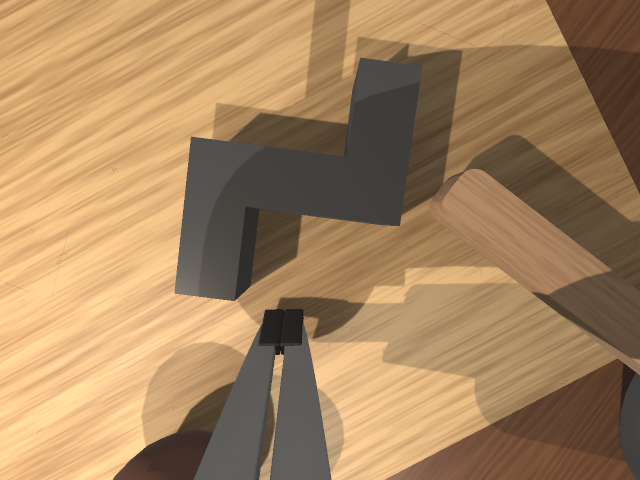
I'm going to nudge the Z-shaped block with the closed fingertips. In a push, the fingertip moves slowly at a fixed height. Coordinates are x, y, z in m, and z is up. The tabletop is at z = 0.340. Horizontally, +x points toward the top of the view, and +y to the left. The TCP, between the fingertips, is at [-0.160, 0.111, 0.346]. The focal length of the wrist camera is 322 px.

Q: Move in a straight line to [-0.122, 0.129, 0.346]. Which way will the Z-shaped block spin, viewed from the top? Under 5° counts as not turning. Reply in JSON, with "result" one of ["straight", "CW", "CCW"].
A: {"result": "CW"}

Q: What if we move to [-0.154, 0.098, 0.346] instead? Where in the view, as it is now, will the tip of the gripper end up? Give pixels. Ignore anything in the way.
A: [311, 301]

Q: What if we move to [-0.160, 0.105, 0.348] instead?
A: [296, 315]

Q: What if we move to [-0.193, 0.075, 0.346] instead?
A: [359, 382]

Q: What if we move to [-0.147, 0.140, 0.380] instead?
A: [194, 304]

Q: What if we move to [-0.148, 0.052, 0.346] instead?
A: [408, 287]
